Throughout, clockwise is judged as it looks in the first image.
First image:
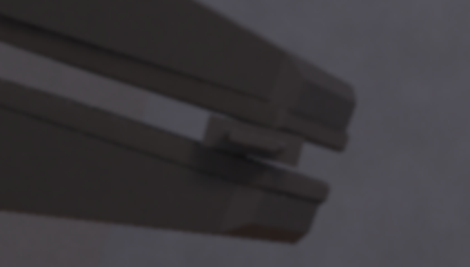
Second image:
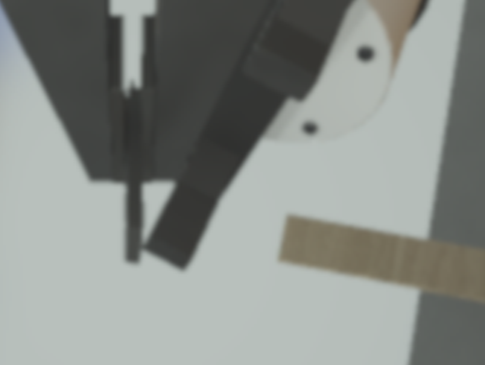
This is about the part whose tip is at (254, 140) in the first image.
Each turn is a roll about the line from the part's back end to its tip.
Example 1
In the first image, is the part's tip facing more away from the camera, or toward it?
toward
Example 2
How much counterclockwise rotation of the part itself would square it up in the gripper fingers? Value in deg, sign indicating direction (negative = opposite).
-4
